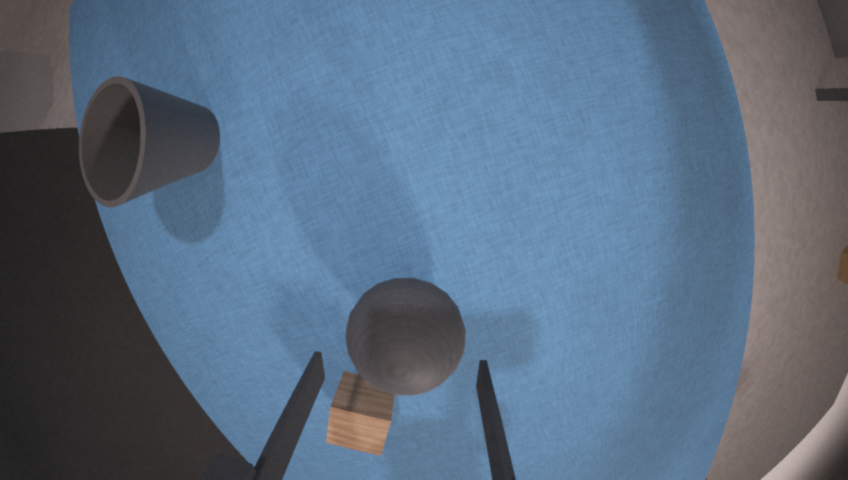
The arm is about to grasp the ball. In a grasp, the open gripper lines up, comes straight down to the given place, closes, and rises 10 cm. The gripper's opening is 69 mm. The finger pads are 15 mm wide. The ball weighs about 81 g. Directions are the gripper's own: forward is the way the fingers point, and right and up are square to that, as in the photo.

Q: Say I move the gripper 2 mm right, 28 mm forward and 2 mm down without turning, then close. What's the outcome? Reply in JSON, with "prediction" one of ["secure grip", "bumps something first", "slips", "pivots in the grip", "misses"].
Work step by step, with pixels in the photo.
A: Open fingertips: (341, 336) and (473, 342)
Their height above the table: 38 mm
Way in: clear.
The fingers overlap it by 26 mm from their tips.
Width at the pads: 61 mm
Once gripped, the pads press on it about 10° from head-on.
Weight: about 81 g
Center of mass: (405, 336), 2 mm horizontally from the middle of where it's gripped
The pads can hold that.
Answer: {"prediction": "secure grip"}

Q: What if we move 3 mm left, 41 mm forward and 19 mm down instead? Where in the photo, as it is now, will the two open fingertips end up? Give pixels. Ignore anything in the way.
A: (341, 348) and (459, 354)

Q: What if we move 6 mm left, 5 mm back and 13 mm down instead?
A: (313, 391) and (463, 401)

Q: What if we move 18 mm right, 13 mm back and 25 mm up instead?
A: (351, 336) and (533, 340)

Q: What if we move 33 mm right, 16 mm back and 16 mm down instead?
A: (393, 420) and (549, 418)

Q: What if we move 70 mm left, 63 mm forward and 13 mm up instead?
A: (250, 278) and (349, 285)

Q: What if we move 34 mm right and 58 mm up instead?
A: (399, 243) and (574, 249)

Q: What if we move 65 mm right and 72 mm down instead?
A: (454, 466) and (568, 457)

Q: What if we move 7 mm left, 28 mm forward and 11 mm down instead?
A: (327, 349) and (455, 357)
